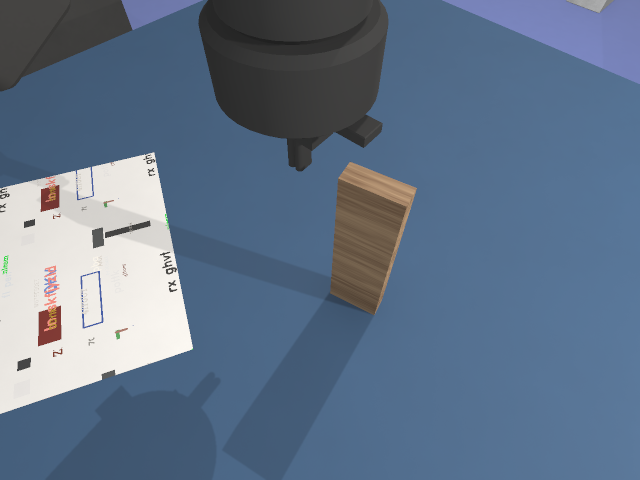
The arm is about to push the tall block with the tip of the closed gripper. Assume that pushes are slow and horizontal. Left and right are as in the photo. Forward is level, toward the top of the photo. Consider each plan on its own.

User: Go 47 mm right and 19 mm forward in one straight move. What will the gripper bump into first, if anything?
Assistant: Nothing

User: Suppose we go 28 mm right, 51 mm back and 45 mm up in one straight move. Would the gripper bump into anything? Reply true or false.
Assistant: false
